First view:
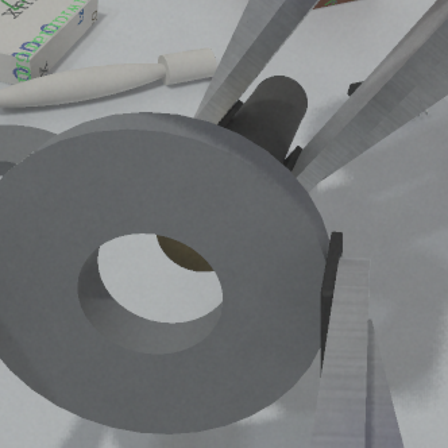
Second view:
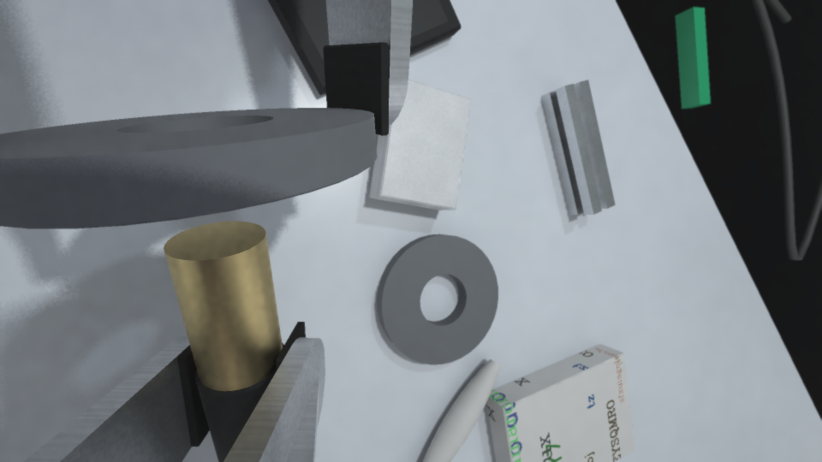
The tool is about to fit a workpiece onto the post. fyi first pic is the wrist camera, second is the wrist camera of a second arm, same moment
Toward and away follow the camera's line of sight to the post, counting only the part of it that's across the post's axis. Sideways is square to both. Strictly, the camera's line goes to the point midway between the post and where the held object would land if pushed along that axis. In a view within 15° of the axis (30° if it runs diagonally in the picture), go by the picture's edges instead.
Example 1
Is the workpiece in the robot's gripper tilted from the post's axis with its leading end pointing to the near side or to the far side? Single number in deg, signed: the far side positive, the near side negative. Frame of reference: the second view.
-3

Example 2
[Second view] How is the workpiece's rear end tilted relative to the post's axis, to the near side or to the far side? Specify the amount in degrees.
far side, 3°

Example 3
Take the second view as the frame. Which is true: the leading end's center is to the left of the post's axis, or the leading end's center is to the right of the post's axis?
right

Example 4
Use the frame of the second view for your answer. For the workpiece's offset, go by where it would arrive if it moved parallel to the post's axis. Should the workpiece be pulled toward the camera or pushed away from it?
pushed

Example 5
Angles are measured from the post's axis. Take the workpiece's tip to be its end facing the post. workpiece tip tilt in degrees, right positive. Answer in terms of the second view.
3

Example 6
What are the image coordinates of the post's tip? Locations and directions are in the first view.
(199, 233)

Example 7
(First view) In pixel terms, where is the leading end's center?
(165, 267)

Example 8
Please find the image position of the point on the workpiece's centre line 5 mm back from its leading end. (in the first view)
(155, 287)

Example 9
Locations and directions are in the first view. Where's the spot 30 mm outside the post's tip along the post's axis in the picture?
(131, 344)

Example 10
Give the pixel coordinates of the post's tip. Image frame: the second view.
(217, 238)

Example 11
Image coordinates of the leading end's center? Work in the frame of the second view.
(212, 166)

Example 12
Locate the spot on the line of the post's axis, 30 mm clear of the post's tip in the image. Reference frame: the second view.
(179, 57)

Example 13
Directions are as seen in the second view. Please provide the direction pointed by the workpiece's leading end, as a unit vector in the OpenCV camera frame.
[0.04, 0.92, 0.38]

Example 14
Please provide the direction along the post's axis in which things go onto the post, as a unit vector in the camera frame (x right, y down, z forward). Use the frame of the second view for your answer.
[-0.03, 0.92, 0.40]

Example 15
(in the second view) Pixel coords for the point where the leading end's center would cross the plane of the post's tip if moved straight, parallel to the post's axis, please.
(226, 239)

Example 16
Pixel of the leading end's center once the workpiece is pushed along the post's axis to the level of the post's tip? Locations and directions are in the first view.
(192, 226)

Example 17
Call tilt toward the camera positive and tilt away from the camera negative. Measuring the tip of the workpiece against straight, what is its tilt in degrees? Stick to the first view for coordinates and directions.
+2°

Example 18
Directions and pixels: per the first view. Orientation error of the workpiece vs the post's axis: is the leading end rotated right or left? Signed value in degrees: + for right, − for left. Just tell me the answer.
-3

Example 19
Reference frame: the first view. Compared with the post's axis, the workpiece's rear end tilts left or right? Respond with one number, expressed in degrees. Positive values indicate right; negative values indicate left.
3
